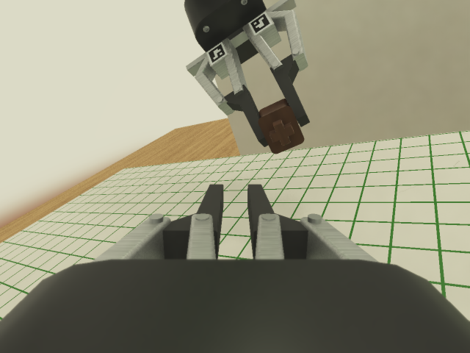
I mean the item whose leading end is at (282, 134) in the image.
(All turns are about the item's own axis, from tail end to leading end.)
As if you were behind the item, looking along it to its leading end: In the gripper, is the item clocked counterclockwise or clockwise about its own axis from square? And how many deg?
6° counterclockwise
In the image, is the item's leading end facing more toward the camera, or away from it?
Toward
